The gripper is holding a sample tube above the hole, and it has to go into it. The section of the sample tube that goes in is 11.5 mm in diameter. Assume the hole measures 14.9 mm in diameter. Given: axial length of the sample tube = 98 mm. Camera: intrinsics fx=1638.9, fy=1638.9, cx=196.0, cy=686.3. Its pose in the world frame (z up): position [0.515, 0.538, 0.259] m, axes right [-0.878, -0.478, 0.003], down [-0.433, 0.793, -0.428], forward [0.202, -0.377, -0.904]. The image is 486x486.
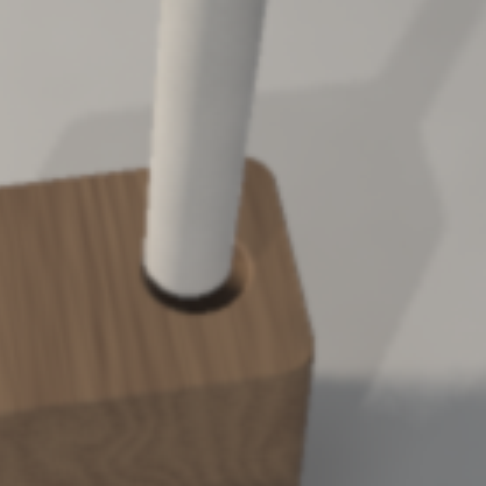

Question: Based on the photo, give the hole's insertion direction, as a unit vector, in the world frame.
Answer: [0.00, 0.00, -1.00]
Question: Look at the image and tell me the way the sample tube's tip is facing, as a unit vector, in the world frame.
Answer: [0.07, 0.02, -1.00]
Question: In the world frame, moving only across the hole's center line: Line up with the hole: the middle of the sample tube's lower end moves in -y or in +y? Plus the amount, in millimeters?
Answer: -y, 7.6 mm
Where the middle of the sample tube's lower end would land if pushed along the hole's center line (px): [187, 314]
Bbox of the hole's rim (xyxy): [144, 228, 248, 311]
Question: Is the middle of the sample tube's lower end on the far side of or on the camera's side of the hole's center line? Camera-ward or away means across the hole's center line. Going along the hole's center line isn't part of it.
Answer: Camera's side
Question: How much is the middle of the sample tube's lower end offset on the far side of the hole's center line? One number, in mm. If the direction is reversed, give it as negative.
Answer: -8.0
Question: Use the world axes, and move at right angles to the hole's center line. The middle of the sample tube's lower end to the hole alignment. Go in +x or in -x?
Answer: +x
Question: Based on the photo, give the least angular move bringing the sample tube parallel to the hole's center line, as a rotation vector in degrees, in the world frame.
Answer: [-1, 4, 0]
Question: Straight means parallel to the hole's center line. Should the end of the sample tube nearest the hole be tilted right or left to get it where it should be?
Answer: right
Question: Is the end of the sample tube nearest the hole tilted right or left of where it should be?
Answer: left
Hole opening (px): [196, 269]
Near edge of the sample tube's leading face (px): [187, 295]
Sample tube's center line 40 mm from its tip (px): [210, 31]
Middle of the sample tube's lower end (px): [187, 264]
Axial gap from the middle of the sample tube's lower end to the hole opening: 10.7 mm
